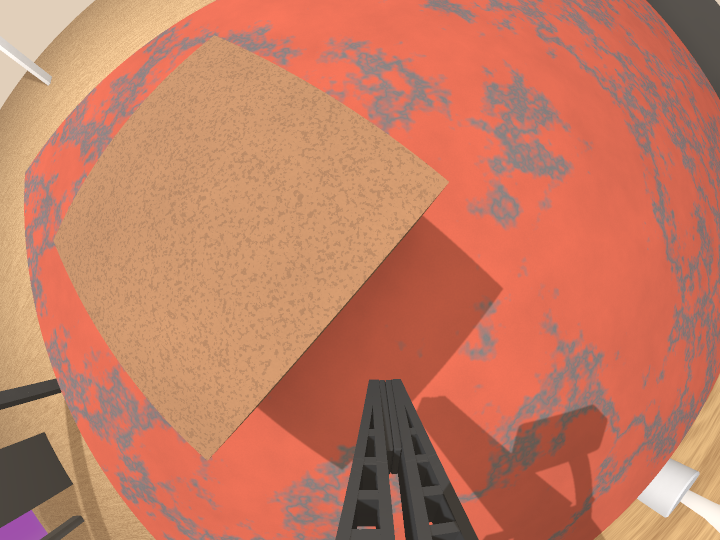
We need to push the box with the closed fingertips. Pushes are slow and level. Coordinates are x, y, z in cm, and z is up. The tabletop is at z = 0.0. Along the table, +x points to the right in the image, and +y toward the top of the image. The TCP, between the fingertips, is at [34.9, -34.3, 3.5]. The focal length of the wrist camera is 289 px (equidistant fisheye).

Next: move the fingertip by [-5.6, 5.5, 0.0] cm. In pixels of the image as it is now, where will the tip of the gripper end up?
[247, 255]

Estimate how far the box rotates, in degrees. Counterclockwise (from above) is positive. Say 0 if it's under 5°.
0

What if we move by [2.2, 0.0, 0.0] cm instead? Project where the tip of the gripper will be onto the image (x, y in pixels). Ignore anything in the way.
[437, 390]

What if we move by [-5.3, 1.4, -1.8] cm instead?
[267, 348]
